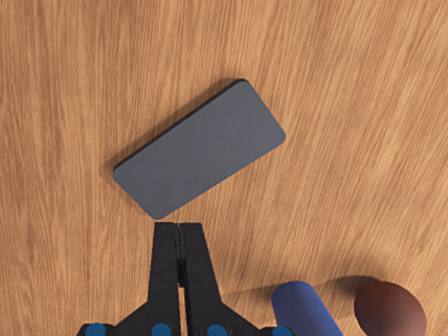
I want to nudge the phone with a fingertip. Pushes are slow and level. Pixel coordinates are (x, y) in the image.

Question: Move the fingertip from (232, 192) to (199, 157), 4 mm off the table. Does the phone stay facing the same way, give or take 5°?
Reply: Yes.
